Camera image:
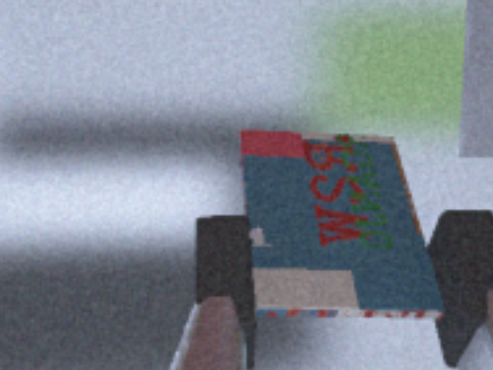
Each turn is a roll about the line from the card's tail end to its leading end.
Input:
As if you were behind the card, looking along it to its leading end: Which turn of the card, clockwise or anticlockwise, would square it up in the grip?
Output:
anticlockwise

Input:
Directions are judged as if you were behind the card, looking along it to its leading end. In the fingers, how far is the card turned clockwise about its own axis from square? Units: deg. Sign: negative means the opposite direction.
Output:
6

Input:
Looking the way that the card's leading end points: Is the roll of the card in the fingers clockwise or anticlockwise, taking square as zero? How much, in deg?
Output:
clockwise, 6 degrees
